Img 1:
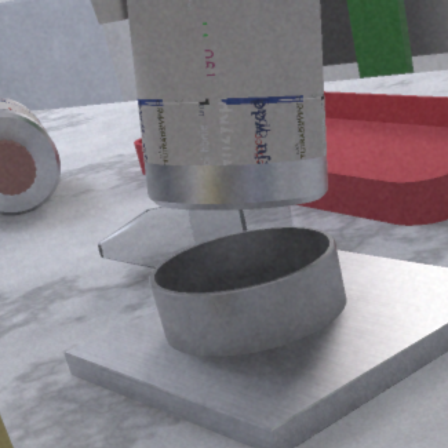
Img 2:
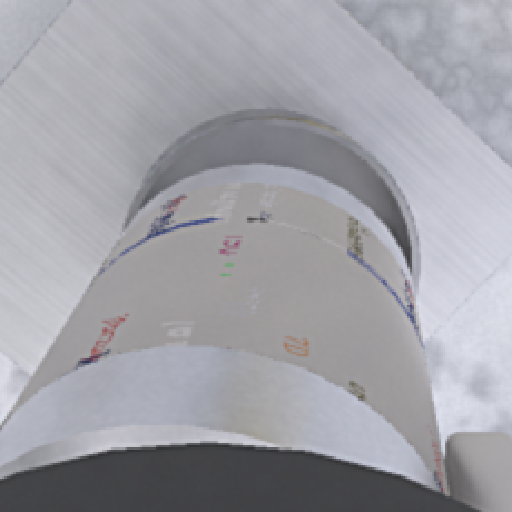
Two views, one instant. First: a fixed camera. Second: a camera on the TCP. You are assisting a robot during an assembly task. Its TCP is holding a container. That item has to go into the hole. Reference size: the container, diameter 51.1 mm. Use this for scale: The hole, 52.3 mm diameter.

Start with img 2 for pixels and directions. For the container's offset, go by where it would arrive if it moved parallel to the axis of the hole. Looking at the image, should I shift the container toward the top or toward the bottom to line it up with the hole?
Shift it toward the top of the image.
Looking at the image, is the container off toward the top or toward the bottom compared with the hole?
It's off toward the bottom of the image.
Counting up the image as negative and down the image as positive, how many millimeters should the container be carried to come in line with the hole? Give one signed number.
-2.7 mm
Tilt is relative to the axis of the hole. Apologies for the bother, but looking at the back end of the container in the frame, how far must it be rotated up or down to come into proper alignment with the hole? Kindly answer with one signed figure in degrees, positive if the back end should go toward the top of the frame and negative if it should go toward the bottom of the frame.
+9°
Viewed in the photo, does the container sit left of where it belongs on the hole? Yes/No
Yes
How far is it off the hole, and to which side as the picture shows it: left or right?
2.7 mm to the left
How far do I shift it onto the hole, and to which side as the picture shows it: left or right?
2.7 mm to the right
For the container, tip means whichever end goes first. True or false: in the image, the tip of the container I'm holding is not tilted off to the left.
True
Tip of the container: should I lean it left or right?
Left.
